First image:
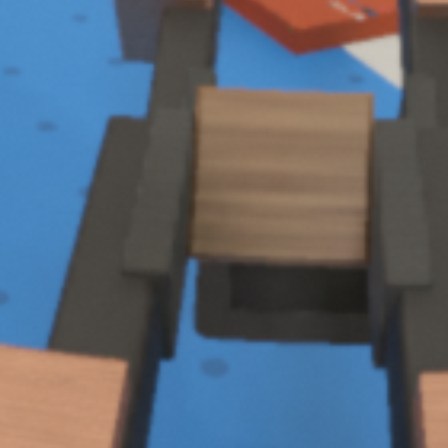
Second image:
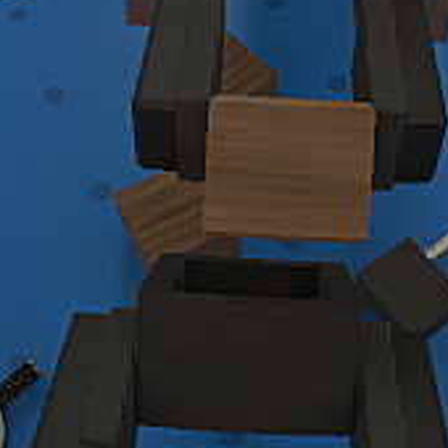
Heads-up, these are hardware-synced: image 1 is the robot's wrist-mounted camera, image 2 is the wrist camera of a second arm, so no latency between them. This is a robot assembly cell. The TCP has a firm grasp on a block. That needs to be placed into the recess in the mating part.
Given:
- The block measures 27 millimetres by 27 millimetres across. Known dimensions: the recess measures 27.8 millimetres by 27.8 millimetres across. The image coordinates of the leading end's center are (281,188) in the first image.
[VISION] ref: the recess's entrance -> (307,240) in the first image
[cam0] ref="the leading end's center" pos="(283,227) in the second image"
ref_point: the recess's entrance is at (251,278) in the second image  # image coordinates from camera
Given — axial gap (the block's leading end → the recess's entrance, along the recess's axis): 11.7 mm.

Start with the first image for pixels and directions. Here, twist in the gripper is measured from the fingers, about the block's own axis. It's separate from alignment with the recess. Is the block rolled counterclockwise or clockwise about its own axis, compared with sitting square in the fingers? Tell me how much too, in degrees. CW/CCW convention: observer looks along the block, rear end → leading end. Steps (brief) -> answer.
Across its leading end, its midline runs from (207,184) to (355,190)
Square in the fingers, that would run from (207,184) to (355,190)
So it's rolled about 0°
Final answer: 0 degrees
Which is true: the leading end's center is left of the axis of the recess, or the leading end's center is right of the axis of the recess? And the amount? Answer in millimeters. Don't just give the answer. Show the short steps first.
Leading end at (281,188), recess at (307,240)
Gap along the axis ≈ 11.7 mm
Pushed straight in, it lands at (281,193)
Its miss has a component of 26.3 px left
Scale that way ≈ 5.58 px/mm
Offset = 26.3 / 5.58 = 4.7 mm
Final answer: left, 4.7 mm
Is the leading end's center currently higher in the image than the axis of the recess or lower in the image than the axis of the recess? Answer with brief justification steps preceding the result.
Leading end at (281,188), recess at (307,240)
Gap along the axis ≈ 11.7 mm
Pushed straight in, it lands at (281,193)
Its miss has a component of 46.8 px up in the image
Scale that way ≈ 5.31 px/mm
Offset = 46.8 / 5.31 = 8.8 mm
Final answer: higher
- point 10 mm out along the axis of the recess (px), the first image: (309,238)
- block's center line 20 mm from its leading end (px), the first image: (281,177)
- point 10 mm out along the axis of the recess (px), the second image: (254,227)
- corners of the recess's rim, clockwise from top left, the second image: (185,259), (319,266), (330,299), (171,291)
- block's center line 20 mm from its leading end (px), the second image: (289,117)
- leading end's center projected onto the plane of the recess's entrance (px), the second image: (279,290)
